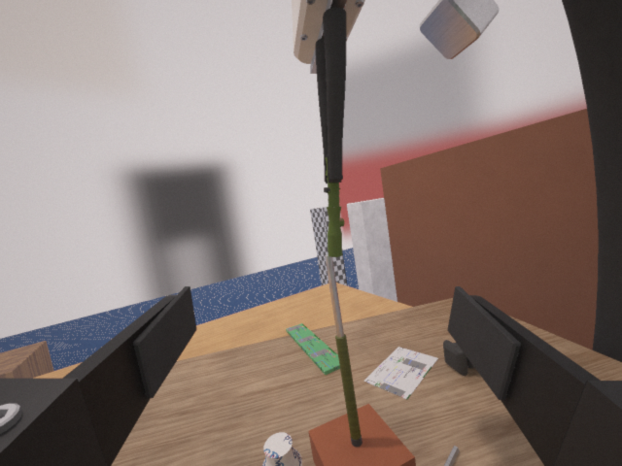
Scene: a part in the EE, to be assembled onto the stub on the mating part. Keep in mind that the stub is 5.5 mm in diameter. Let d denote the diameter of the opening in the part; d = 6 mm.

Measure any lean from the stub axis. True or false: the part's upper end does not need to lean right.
true

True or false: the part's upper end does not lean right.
false

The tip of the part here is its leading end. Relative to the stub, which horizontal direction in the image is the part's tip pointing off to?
Left

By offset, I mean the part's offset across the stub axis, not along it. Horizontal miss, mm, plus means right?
5 mm
